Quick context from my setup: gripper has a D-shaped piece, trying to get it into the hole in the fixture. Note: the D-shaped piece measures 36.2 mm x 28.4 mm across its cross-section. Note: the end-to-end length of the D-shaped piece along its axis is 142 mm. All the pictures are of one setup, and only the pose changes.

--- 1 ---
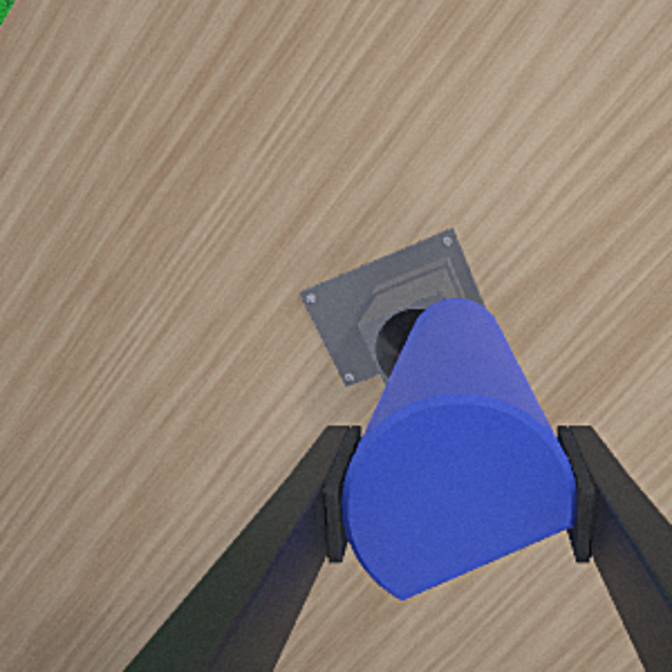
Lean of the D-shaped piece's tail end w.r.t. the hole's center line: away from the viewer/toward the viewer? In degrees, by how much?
Toward, 6.4°
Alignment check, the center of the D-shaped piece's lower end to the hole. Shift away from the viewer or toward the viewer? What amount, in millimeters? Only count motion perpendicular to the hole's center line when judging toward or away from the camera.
Away, 11.3 mm
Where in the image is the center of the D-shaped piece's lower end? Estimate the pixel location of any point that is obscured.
[456, 343]

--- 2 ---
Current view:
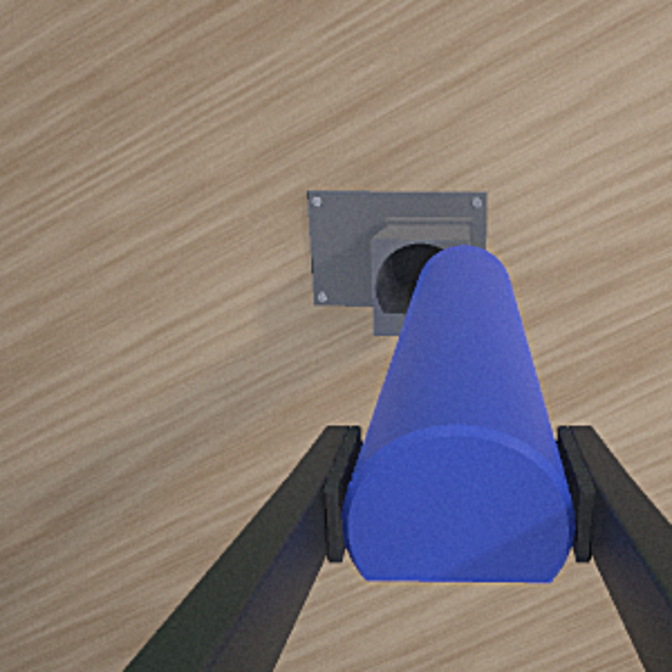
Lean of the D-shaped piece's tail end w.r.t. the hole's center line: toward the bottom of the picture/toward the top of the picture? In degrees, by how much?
Down, 3.5°
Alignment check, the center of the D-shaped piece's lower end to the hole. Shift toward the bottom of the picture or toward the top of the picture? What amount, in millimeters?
Down, 1.1 mm
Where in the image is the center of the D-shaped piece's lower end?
[464, 291]

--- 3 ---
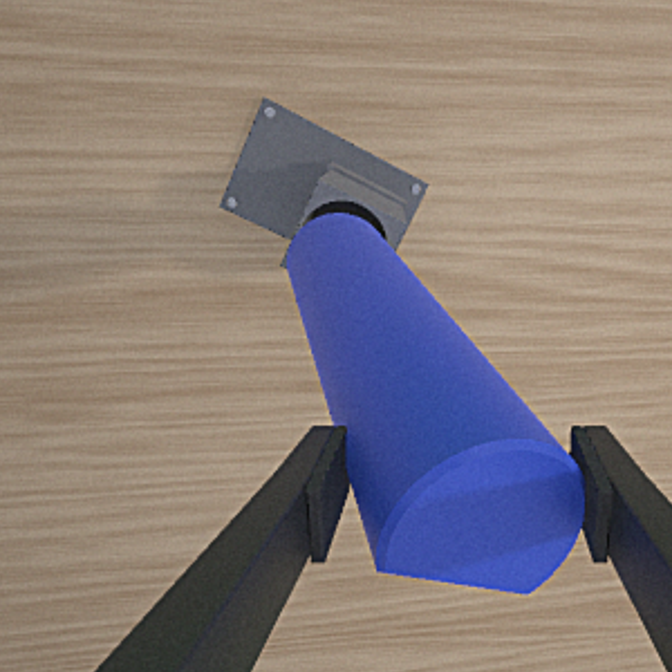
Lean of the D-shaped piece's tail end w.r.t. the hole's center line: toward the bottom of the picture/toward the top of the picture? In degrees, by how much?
Down, 6.3°
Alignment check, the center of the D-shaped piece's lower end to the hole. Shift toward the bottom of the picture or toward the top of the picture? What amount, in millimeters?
Down, 0.2 mm
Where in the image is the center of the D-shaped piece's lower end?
[337, 261]
